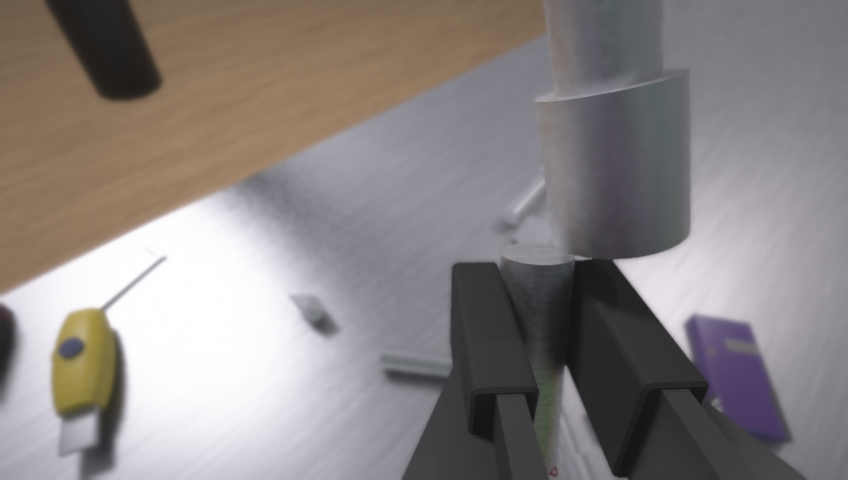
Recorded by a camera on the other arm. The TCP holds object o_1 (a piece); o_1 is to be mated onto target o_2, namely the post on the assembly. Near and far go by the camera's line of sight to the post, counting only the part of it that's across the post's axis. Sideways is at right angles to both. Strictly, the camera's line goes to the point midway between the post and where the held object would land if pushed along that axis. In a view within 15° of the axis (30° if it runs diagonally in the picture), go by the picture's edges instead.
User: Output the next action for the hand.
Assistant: Tilt the piece's rear end 9.5° to the right and 8.2° further from the camera, pivoting on its leading end. Shift the piece 12.7 mm to the left and 0.8 mm further from the camera. Then slide it straight on.
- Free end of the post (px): (536, 252)
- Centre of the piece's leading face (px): (616, 232)
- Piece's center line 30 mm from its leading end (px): (603, 37)
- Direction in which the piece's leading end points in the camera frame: [0.22, 0.91, 0.34]
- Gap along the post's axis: 4.9 mm
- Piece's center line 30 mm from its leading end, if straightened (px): (639, 34)
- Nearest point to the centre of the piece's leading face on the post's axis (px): (538, 226)
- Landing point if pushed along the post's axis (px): (613, 261)
